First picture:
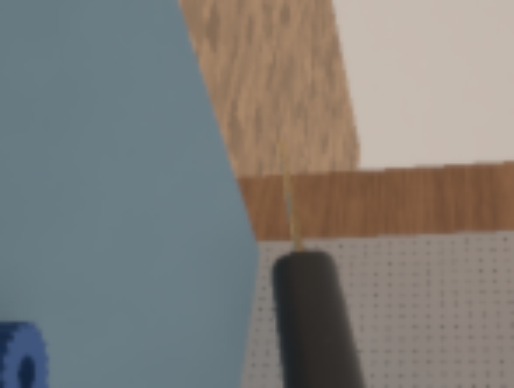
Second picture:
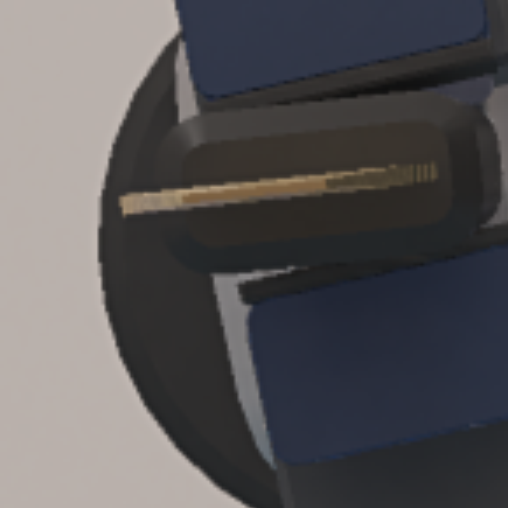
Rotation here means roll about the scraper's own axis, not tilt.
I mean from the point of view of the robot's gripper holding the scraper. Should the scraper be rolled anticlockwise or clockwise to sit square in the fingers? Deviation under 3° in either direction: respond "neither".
Clockwise
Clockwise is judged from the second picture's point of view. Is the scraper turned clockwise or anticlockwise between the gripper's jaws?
Clockwise
